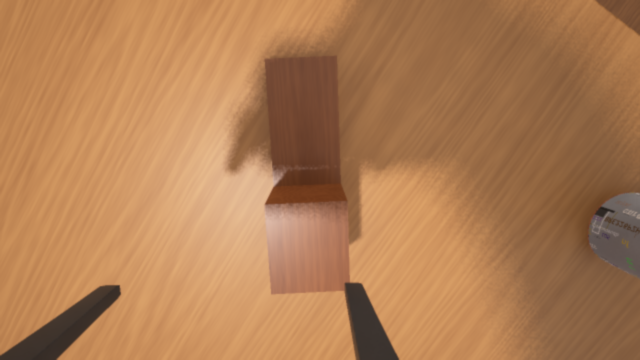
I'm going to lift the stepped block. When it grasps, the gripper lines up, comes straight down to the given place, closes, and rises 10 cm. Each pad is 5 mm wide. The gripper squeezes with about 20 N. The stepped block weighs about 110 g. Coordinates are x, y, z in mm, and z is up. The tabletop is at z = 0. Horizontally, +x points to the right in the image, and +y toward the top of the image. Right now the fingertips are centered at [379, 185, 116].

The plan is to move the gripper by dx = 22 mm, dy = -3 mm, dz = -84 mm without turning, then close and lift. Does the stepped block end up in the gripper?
Yes
